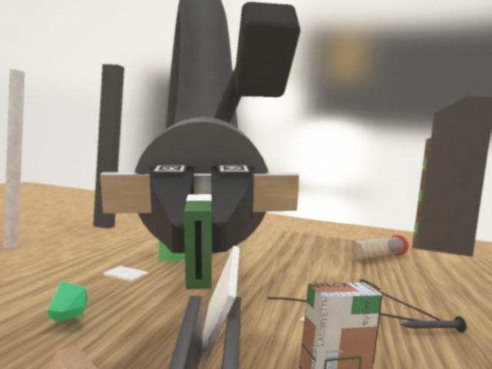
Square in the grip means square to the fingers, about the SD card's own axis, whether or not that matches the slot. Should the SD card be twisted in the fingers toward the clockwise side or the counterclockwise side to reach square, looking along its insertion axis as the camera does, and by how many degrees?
the counterclockwise side, 20.9 degrees
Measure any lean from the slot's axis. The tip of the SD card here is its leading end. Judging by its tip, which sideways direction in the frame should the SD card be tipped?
Left
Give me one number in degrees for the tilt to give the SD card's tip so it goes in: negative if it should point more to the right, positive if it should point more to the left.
+6.0°
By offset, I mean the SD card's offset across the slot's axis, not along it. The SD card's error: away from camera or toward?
Away from the camera.
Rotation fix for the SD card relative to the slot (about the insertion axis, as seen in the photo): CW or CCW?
CCW
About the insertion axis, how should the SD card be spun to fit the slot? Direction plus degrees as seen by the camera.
CCW 20.9°
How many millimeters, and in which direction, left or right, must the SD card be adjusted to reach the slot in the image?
9 mm, left
